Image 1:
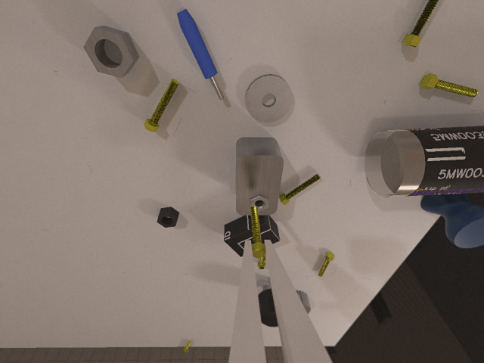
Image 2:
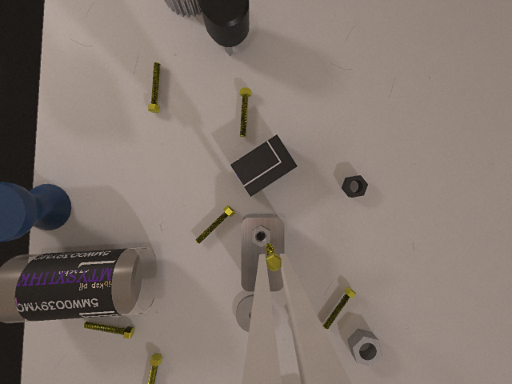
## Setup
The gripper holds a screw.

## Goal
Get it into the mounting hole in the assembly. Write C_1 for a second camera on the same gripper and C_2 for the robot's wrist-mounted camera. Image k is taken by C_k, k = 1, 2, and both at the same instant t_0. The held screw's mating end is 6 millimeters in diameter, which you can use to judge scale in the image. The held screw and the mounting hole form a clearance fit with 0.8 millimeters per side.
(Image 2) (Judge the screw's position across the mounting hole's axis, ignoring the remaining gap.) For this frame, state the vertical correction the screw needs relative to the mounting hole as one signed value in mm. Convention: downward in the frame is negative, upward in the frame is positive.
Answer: +6 mm
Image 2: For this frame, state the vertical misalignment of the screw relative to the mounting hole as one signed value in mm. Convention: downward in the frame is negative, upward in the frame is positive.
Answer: -6 mm
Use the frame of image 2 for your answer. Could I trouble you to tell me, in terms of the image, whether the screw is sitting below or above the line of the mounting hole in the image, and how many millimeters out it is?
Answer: Below, 6 mm
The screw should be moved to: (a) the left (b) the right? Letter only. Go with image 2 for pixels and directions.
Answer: a
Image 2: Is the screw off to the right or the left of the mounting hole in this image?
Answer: The right
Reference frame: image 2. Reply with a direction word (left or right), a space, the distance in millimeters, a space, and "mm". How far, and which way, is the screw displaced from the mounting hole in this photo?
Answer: right 6 mm
